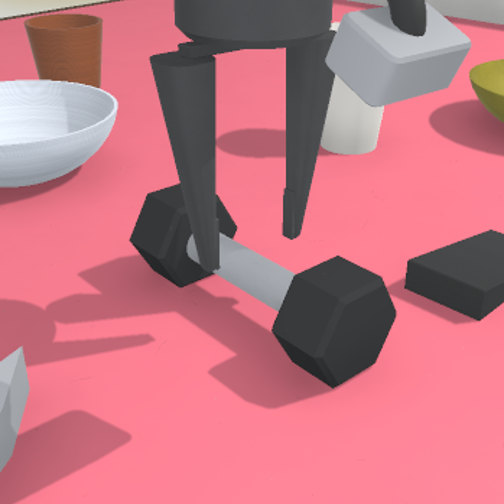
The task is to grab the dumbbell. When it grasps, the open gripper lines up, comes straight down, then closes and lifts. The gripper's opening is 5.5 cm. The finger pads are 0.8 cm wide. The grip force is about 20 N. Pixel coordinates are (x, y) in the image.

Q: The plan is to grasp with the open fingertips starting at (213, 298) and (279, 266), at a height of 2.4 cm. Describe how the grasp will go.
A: It's held firmly, and lifts cleanly.
